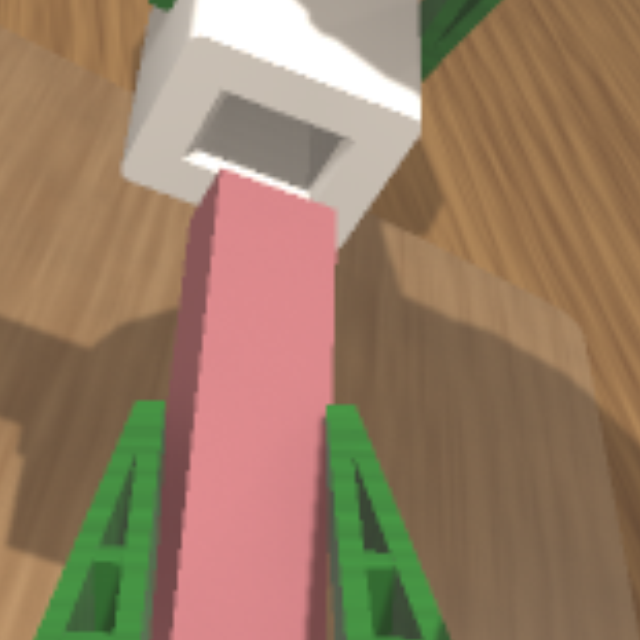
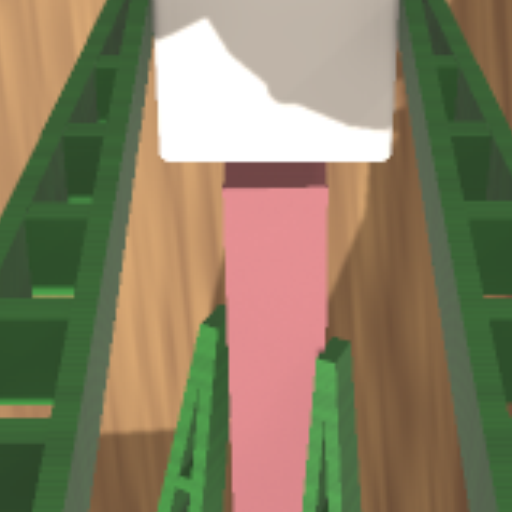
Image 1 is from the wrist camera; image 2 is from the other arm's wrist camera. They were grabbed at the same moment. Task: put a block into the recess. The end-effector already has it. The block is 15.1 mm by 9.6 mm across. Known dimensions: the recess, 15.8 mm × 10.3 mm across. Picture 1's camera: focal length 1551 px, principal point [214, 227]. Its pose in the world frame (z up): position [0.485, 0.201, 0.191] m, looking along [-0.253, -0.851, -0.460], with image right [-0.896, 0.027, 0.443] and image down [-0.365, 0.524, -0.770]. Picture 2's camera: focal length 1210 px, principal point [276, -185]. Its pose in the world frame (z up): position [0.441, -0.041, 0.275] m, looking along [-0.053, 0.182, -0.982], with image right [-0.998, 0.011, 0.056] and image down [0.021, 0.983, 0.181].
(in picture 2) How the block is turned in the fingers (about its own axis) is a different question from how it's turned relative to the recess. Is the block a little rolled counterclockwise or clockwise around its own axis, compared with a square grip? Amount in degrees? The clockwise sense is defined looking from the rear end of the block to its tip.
Clockwise, 23 degrees
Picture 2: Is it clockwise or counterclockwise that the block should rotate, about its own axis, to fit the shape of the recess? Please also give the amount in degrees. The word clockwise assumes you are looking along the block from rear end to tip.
0 degrees
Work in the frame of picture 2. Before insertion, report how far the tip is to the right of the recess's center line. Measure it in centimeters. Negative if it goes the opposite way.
0.00
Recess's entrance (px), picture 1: [268, 150]
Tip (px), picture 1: [262, 214]
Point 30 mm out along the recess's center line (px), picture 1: [252, 326]
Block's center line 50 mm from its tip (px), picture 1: [236, 569]
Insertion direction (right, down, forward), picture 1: [0.08, -0.69, 0.71]
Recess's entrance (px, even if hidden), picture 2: [275, 100]
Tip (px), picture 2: [275, 165]
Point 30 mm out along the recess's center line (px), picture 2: [274, 260]
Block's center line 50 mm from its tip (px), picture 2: [277, 406]
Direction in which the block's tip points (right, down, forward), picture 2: [-0.01, -0.91, -0.42]
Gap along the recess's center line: 1.16 cm
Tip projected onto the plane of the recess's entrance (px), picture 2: [275, 100]
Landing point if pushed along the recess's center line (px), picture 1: [268, 150]
